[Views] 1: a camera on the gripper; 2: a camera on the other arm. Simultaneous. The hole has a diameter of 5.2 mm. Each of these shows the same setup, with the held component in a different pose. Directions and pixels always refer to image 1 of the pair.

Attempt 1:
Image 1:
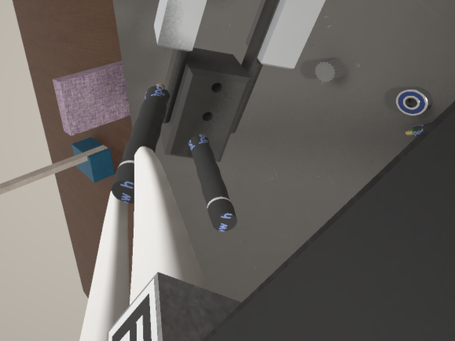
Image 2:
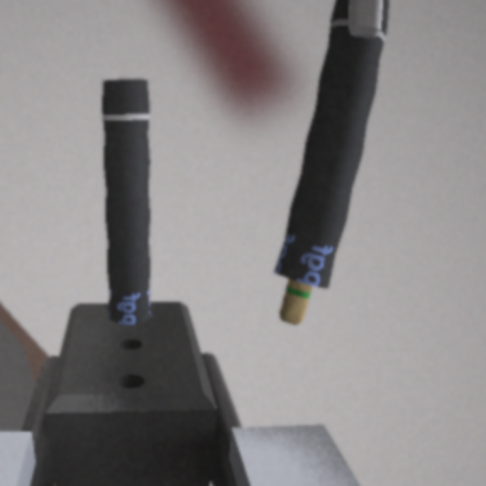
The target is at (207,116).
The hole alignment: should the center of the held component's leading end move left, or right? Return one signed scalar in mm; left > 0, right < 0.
-15.9
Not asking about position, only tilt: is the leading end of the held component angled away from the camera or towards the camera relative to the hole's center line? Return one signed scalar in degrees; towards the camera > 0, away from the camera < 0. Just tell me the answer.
1.0
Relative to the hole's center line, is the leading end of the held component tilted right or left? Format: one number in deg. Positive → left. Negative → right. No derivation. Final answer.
-15.3
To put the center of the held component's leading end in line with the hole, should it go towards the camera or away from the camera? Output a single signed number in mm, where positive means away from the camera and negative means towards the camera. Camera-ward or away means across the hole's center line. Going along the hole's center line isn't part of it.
28.5
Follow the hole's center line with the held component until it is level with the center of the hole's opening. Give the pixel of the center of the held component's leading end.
(158,76)

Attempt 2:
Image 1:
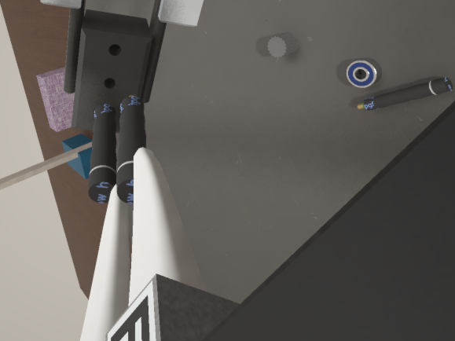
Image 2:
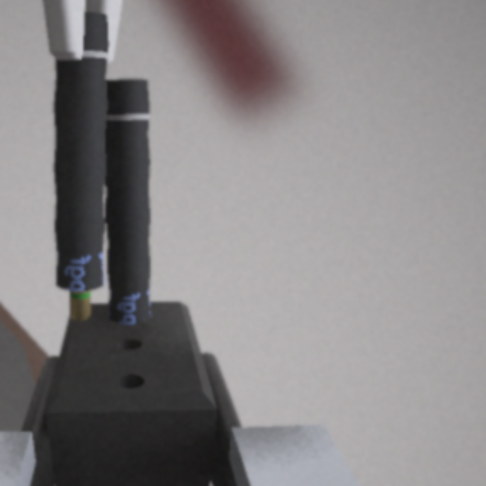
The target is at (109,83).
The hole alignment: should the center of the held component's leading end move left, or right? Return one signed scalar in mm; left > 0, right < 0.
9.6
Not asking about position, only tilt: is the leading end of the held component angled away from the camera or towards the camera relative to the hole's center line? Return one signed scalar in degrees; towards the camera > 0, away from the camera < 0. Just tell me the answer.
-1.1
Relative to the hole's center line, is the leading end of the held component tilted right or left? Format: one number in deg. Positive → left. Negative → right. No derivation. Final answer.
-2.5
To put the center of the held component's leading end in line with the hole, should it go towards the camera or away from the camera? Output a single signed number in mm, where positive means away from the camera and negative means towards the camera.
-5.8
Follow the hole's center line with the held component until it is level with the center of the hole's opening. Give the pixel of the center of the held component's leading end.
(131,94)

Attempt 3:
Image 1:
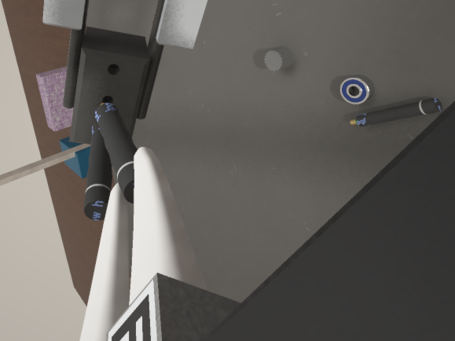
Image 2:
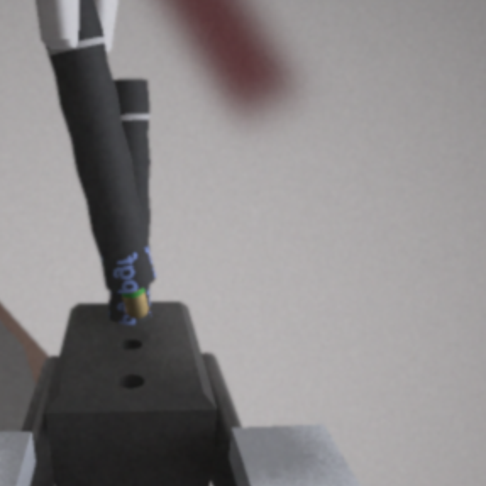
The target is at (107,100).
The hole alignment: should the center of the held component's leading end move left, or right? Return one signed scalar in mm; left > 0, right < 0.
-1.7
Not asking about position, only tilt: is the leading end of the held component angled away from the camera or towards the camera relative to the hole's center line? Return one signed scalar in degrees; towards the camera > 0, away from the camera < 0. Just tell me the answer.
-5.0
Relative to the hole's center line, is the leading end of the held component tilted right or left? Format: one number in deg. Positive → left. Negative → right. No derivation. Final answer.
11.2
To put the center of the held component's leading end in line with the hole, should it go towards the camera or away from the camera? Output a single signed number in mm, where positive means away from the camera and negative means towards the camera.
0.5
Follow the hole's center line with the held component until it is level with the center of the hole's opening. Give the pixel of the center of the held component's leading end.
(104,99)
